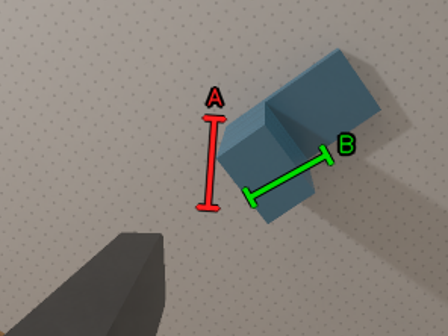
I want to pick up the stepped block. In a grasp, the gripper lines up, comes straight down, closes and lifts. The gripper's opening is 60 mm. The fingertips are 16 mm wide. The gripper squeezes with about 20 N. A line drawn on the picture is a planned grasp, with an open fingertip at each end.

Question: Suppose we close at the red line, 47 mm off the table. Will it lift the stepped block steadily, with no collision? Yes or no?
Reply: No
